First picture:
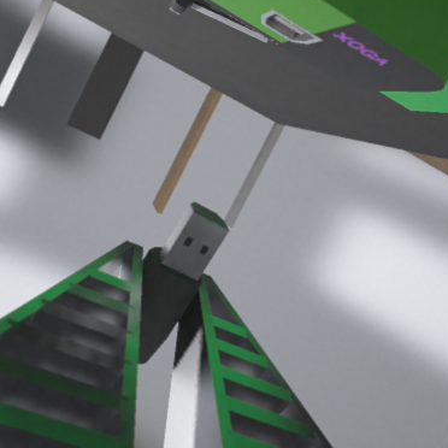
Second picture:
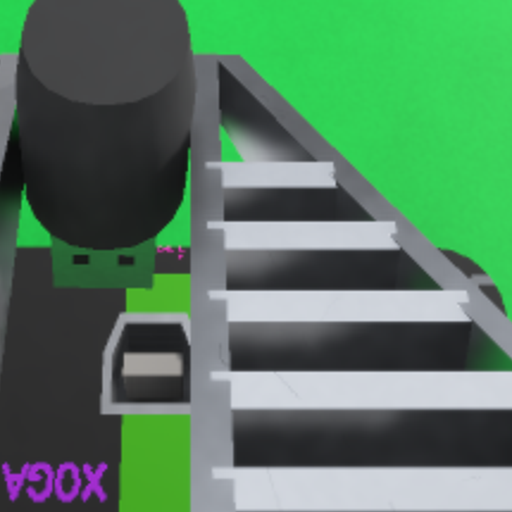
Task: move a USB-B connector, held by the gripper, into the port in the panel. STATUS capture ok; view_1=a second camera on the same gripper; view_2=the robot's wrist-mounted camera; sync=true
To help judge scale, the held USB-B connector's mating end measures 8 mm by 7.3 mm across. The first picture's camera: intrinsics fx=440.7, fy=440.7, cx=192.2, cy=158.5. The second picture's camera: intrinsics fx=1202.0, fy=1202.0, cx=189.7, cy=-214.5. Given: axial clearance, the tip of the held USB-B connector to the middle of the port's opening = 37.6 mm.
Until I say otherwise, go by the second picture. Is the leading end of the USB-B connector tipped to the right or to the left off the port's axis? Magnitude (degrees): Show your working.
Leading end at (105, 245)
30 mm back along its center line: (106, 49)
If it were straight, that would be at (79, 93)
The difference has a component of 23.8 px to the right
At about 15.45 px/mm, that's 23.8 / 15.45 = 1.5 mm
Its tail end leans asin(1.5 / 30) = 3° that way, so its leading end points to the left
Final answer: Left, 3°
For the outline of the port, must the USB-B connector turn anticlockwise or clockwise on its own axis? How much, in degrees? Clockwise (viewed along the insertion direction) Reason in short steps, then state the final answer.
Across its leading end, its midline runs from (57, 244) to (153, 246)
Matched to the port, that would run from (57, 244) to (153, 246)
So it's rolled about 0°
Final answer: 0°
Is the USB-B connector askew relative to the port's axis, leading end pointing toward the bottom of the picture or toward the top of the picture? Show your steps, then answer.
Leading end at (105, 245)
30 mm back along its center line: (106, 49)
If it were straight, that would be at (79, 93)
The difference has a component of 44.9 px toward the top of the picture
At about 14.4 px/mm, that's 44.9 / 14.4 = 3.1 mm
Its tail end leans asin(3.1 / 30) = 6° that way, so its leading end points toward the bottom of the picture
Final answer: Down
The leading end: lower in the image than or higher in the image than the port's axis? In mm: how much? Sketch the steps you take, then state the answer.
Leading end at (105, 245), port at (152, 362)
Gap along the axis ≈ 37.6 mm
Pushed straight in, it lands at (124, 357)
Its miss has a component of 5.0 px toward the top of the picture
Scale that way ≈ 10.03 px/mm
Offset = 5.0 / 10.03 = 0.5 mm
Final answer: Higher, 0.5 mm
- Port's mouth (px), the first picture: (287, 29)
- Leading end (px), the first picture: (208, 213)
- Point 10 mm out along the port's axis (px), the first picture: (262, 77)
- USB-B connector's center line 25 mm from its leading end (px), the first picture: (144, 316)
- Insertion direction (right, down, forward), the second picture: [0.00, 0.62, 0.78]
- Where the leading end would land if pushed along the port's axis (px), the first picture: (299, 37)
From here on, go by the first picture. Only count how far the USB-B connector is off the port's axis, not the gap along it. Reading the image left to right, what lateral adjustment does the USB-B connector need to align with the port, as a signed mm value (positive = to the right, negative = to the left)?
-2.7 mm
